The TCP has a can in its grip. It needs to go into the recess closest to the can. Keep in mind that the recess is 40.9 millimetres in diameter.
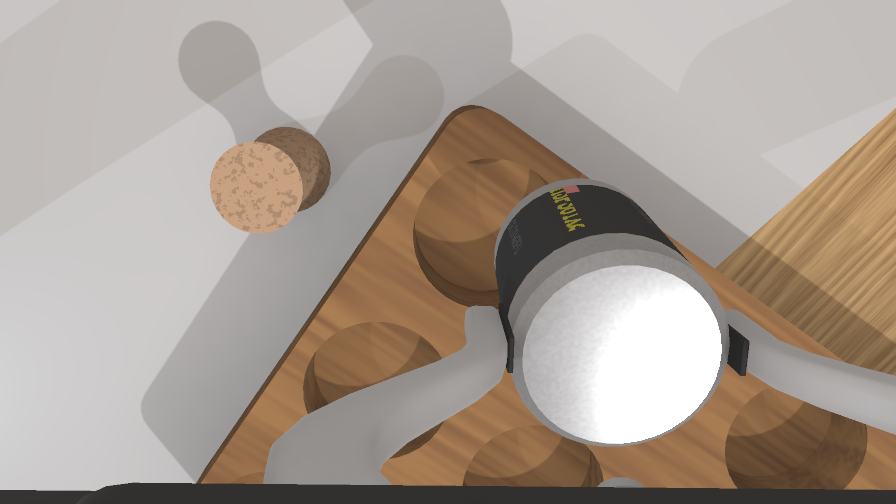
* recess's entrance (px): (490, 235)
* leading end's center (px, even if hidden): (573, 254)
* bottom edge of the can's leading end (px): (569, 318)
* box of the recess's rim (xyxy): [413, 158, 567, 309]
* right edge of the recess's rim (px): (567, 235)
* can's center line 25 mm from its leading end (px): (592, 295)
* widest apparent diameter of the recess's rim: 154 px
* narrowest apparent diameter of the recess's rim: 150 px
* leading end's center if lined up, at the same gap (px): (498, 257)
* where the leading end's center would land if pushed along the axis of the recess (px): (555, 232)
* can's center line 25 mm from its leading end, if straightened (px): (596, 281)

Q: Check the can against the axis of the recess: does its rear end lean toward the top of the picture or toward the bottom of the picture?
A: down

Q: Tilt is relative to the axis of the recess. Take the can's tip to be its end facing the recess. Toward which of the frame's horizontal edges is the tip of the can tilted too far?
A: Toward the top edge

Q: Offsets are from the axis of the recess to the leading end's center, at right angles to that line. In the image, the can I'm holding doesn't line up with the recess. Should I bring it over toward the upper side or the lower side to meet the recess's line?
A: lower

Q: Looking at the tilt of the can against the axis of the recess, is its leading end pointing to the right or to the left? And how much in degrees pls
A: 1° right
